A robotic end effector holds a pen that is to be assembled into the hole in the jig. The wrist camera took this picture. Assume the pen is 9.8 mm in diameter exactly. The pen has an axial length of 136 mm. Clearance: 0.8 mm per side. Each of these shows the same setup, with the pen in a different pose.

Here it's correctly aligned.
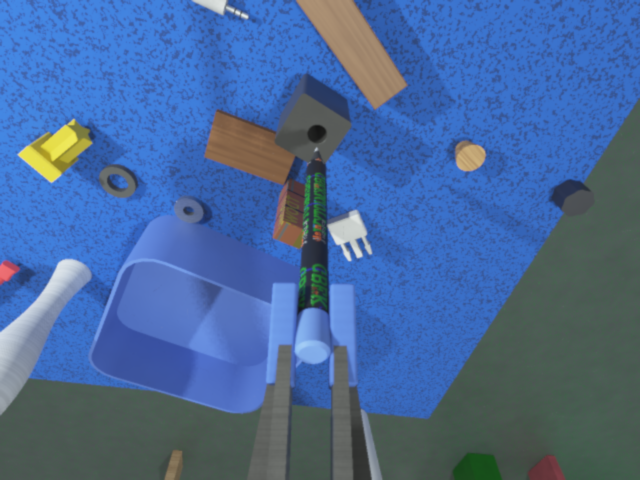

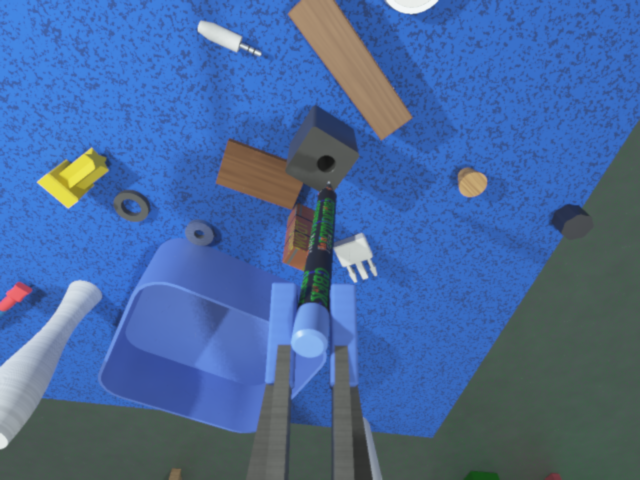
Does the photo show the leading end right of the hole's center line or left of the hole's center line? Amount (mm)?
right, 1.2 mm
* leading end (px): (329, 182)
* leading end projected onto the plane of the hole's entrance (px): (328, 166)

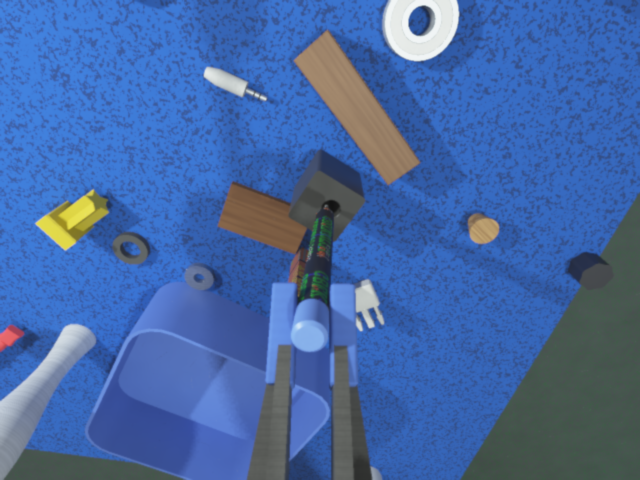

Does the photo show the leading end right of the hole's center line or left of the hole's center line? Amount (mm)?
left, 2.8 mm
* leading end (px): (326, 206)
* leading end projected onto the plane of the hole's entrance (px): (326, 205)

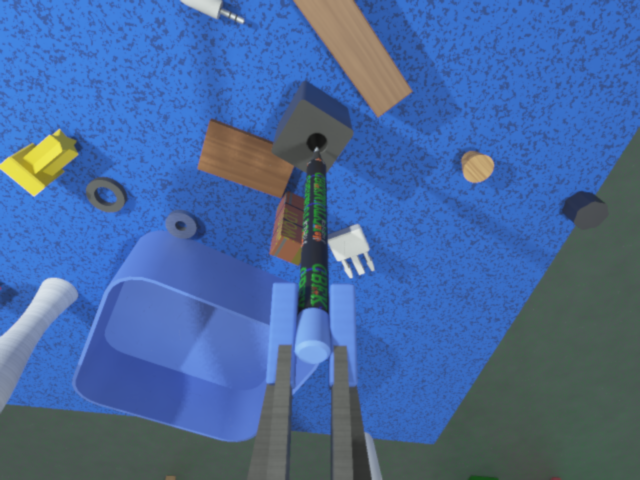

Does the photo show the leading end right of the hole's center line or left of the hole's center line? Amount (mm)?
left, 0.1 mm
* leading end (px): (317, 148)
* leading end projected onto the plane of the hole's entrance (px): (317, 146)

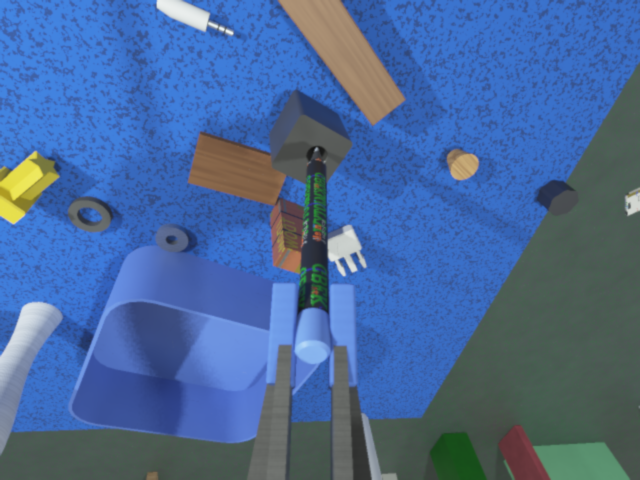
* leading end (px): (317, 148)
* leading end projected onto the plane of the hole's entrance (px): (316, 147)

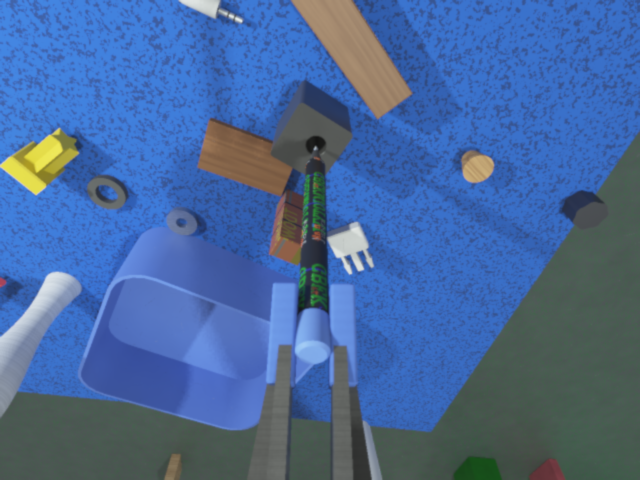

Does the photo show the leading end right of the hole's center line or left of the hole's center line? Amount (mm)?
left, 0.2 mm
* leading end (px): (315, 147)
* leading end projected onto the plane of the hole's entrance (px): (315, 145)

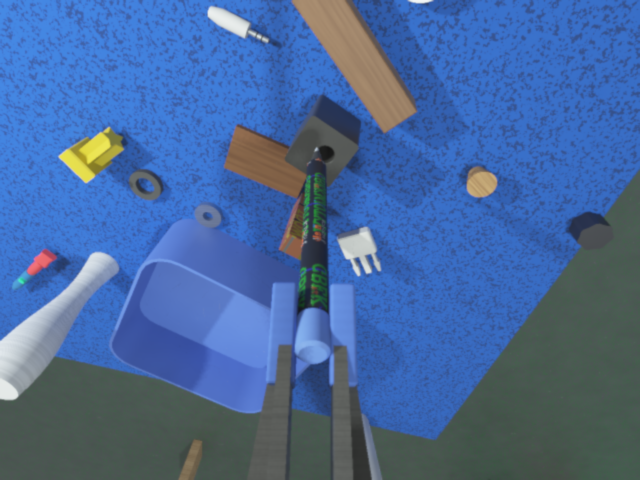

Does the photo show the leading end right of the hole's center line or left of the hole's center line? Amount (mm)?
left, 5.7 mm
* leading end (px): (317, 148)
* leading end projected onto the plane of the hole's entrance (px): (321, 133)

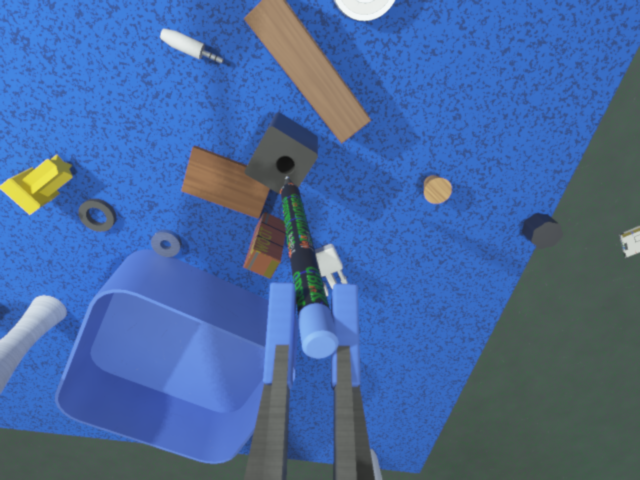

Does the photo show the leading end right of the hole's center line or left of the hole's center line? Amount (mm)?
right, 2.5 mm
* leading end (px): (287, 177)
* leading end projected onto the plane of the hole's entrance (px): (289, 165)
